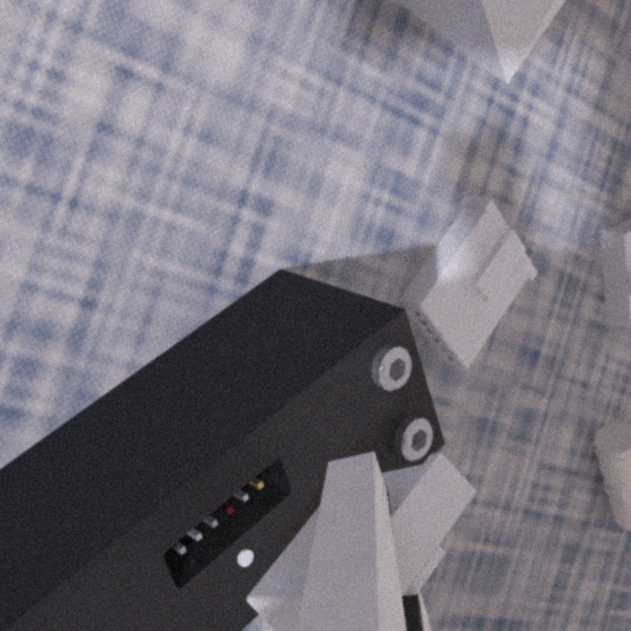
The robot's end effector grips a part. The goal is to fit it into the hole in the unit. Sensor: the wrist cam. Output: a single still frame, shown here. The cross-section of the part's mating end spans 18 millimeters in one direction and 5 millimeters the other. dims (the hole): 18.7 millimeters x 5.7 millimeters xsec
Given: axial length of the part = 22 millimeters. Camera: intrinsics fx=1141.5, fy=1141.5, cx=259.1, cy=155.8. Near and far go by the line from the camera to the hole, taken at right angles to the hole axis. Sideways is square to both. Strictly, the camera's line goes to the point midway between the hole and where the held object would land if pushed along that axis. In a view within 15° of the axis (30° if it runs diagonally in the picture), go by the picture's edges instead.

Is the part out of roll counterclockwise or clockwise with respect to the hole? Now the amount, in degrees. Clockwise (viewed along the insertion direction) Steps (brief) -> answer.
Across its leading end, its midline runs from (293, 537) to (322, 569)
Matched to the hole, that would run from (295, 535) to (320, 571)
So it's rolled about 9° counterclockwise
Answer: Counterclockwise, 9°
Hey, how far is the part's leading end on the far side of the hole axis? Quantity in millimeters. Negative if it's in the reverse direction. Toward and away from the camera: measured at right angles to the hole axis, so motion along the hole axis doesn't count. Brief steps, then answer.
Leading end at (308, 553), hole at (230, 521)
Gap along the axis ≈ 9.1 mm
Pushed straight in, it lands at (259, 523)
Its miss has a component of 25.8 px away from the camera
Scale that way ≈ 5.95 px/mm
Offset = 25.8 / 5.95 = 4.3 mm
Answer: 4.3
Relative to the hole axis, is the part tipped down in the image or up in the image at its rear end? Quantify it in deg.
Up, 14°
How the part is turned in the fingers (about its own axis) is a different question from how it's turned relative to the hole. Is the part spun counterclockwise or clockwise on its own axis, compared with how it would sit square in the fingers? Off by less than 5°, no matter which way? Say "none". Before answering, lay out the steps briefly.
Across its leading end, its midline runs from (293, 537) to (322, 569)
Square in the fingers, that would run from (295, 535) to (320, 571)
So it's rolled about 9° counterclockwise
Answer: Counterclockwise
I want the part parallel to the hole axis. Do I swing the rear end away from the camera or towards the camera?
Away
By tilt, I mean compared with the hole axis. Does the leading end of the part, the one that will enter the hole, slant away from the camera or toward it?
away
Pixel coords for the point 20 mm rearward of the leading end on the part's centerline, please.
(394, 545)
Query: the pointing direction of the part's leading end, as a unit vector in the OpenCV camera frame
[-0.39, 0.34, 0.86]
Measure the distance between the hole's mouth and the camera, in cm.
14.2 cm
